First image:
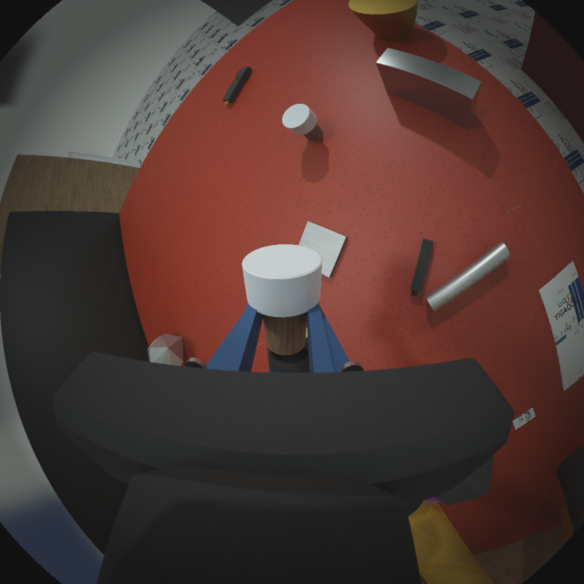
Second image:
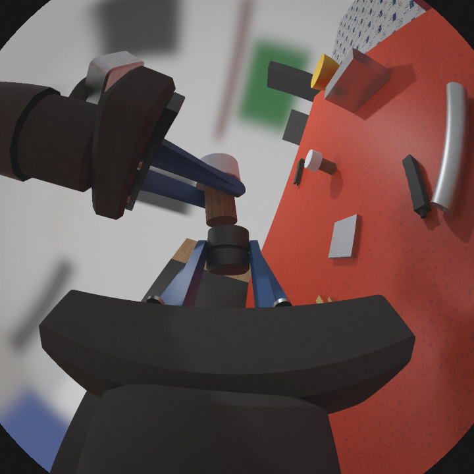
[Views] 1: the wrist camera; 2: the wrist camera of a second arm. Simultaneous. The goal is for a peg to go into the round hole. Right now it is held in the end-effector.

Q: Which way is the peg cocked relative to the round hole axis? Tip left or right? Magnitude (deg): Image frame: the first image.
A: right, 1°
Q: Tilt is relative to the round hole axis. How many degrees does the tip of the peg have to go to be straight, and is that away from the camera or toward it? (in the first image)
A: 8°, toward the camera
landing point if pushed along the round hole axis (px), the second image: (221, 233)
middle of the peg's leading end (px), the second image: (221, 222)
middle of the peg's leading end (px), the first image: (286, 340)
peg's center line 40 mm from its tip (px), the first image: (282, 267)
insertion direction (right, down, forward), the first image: [0.01, 0.91, 0.42]
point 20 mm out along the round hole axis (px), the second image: (229, 205)
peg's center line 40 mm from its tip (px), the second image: (217, 171)
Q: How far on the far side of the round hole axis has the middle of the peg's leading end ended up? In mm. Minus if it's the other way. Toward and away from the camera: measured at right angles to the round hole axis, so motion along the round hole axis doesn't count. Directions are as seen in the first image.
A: -3
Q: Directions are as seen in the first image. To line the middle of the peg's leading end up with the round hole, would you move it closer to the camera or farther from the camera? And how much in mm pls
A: farther, 3 mm
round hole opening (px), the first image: (291, 347)
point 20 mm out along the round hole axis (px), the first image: (290, 314)
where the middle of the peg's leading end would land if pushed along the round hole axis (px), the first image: (286, 351)
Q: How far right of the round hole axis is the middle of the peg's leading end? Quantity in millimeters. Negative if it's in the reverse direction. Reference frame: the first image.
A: -2
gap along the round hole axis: 7 mm
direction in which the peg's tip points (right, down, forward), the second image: [0.12, 0.95, -0.29]
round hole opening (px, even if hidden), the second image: (228, 233)
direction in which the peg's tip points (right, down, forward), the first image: [0.02, 0.84, 0.54]
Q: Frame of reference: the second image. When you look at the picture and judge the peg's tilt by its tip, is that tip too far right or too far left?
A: The tip is too far right.
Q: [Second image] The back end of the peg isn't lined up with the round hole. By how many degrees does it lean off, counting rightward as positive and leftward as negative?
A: -7°
